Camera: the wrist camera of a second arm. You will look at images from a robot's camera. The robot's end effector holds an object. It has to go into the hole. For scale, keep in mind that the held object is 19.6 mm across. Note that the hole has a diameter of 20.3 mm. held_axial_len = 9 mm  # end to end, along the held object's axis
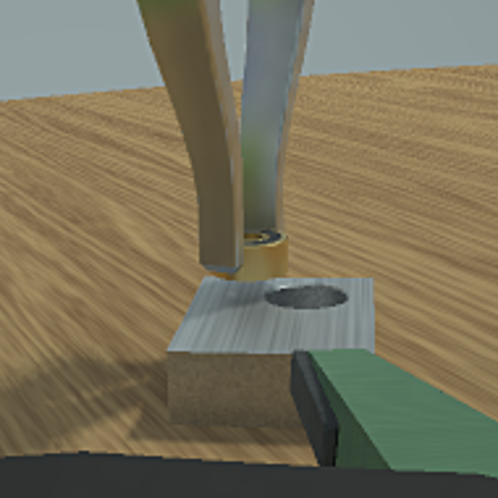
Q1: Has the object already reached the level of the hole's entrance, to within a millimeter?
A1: No
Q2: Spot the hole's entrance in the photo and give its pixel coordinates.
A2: (306, 296)
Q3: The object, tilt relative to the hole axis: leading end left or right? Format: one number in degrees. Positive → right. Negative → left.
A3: 0
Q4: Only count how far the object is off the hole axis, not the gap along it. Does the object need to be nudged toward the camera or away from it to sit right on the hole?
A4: Toward it
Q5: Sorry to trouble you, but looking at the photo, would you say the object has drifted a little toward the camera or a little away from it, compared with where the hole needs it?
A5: away
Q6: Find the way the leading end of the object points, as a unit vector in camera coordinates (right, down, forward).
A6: [0.06, 0.96, 0.26]
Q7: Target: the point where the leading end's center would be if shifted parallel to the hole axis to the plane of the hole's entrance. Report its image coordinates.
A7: (249, 288)
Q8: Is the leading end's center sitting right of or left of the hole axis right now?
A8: Left
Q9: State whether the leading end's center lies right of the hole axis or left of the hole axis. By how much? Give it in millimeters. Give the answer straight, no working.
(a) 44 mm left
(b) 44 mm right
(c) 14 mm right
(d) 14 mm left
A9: d
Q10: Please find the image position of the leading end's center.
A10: (249, 270)
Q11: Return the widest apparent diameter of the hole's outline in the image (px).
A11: 83 px
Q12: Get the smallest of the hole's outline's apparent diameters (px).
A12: 24 px
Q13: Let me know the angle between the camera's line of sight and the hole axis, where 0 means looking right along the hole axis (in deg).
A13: 73°
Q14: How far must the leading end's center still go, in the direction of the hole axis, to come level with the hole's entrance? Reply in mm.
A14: 5 mm
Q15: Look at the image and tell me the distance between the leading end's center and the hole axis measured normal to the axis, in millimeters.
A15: 16 mm
